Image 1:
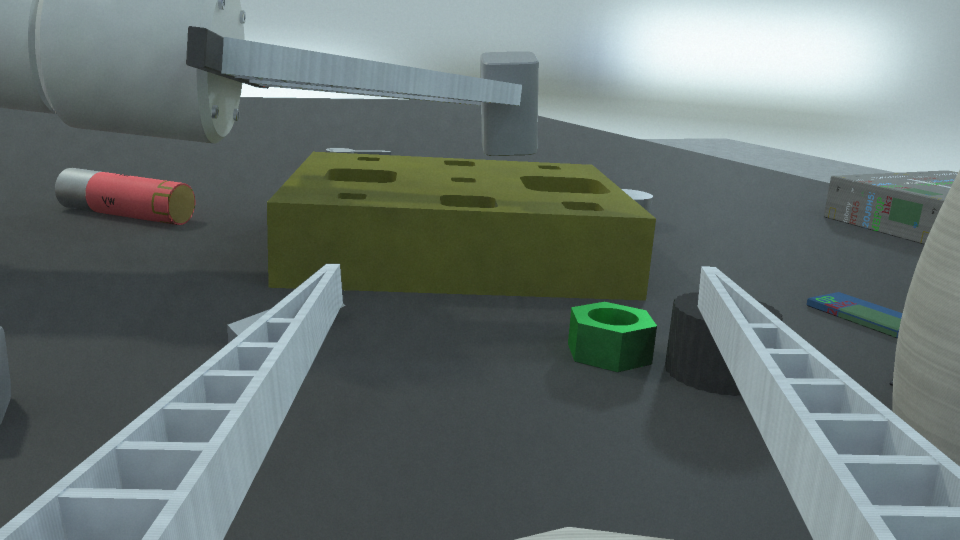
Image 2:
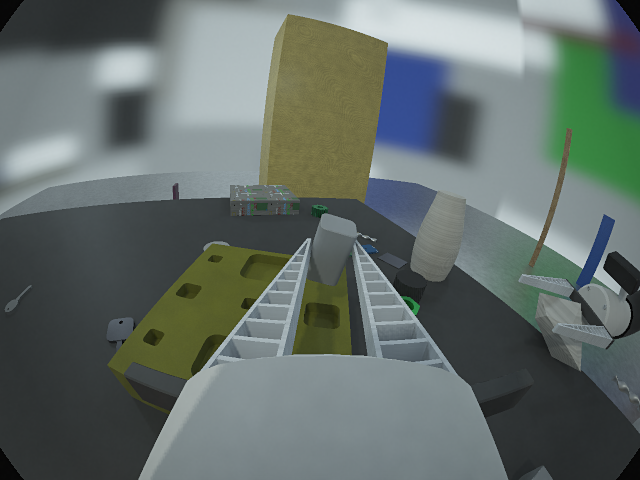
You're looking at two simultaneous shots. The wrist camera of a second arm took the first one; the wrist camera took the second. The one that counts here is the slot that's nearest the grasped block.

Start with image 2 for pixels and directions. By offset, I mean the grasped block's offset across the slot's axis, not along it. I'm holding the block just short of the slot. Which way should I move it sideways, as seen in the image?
Right.

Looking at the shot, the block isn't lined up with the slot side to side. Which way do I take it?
Right

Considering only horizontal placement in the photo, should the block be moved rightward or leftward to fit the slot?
It should be moved rightward.

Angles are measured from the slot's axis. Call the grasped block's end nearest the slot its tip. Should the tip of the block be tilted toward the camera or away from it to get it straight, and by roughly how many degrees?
Toward the camera, 4°

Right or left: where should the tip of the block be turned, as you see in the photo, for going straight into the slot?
right

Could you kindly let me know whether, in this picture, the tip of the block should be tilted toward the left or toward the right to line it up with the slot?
The tip should be tilted toward the right.

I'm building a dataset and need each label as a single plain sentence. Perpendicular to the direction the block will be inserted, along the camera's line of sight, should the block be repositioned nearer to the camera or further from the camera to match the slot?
It should be repositioned nearer to the camera.

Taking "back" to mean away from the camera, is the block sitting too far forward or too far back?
too far back

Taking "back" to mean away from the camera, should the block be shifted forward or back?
forward
